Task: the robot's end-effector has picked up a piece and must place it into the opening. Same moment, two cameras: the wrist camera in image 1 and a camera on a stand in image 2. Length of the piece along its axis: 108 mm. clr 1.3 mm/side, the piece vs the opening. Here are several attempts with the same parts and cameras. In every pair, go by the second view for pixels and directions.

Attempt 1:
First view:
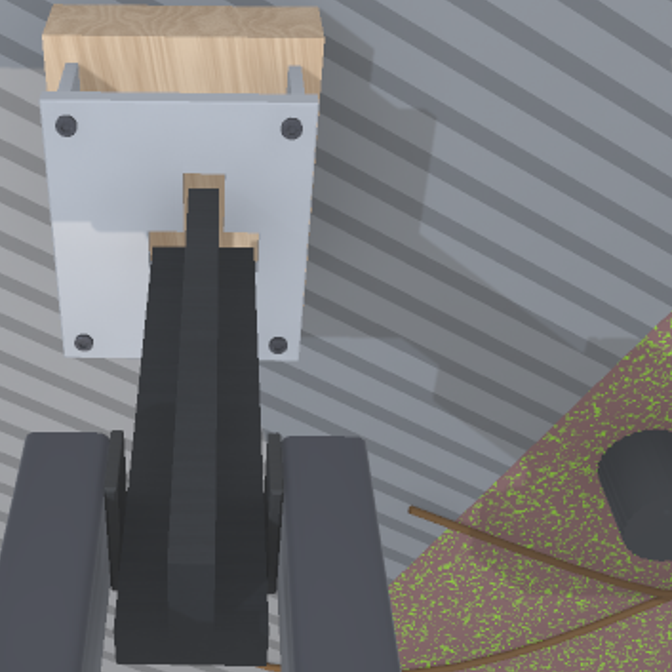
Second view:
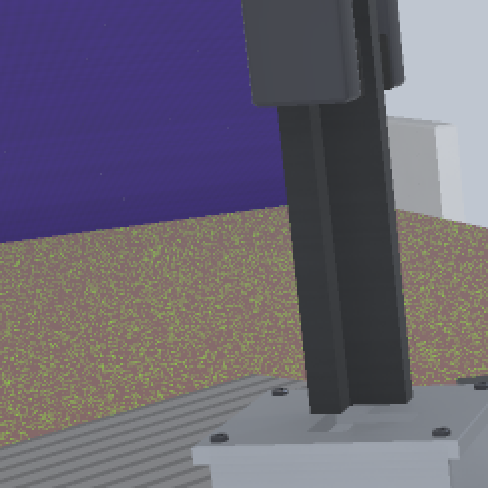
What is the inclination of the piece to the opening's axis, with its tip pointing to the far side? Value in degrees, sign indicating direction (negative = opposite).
0
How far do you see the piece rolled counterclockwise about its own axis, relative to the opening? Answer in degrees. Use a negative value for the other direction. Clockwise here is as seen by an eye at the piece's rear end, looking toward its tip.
0
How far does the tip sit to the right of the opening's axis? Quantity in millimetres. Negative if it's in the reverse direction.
0.0
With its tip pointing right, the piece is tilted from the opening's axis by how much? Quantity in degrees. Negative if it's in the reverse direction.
0
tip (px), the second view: [366, 401]
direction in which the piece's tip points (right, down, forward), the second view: [0.06, 0.97, 0.24]
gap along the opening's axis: 4.4 mm

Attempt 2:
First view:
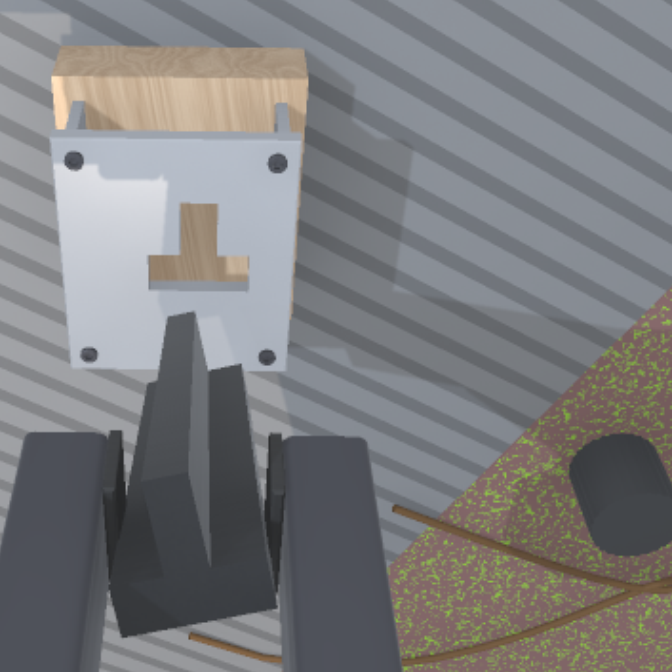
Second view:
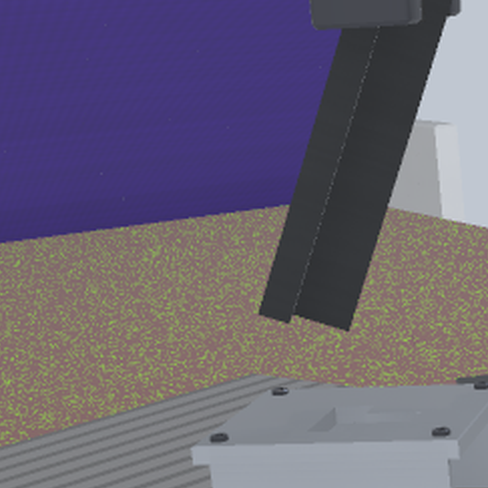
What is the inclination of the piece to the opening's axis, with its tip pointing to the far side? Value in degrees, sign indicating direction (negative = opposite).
8
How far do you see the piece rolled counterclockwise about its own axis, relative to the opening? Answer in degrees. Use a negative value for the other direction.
13
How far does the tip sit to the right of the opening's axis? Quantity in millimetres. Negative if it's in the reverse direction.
-13.0
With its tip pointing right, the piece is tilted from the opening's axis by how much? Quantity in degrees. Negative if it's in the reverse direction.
-22
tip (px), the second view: [306, 315]
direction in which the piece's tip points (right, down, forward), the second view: [-0.33, 0.90, 0.29]
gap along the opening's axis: 27.8 mm

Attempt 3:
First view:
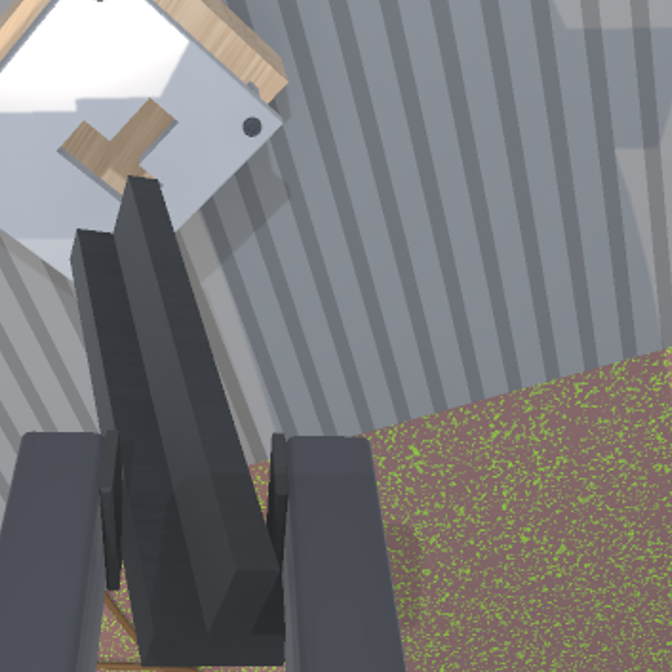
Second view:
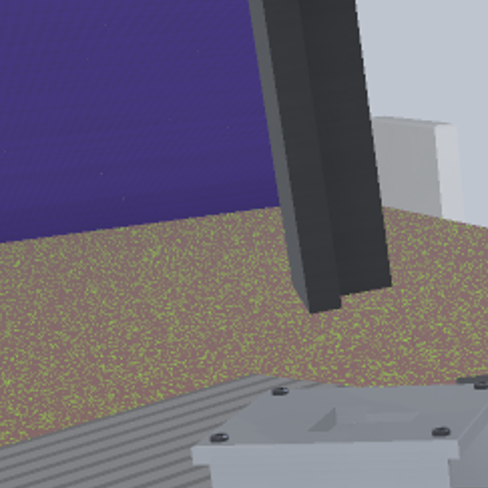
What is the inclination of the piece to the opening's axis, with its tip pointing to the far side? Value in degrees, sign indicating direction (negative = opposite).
11
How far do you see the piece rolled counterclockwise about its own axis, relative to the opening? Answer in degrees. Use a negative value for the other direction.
28
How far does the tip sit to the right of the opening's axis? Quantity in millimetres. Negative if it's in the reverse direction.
-2.5
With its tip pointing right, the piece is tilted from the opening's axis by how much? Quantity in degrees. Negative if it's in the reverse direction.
2
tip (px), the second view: [345, 290]
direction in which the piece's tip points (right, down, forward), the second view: [0.06, 0.90, 0.42]
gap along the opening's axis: 34.5 mm
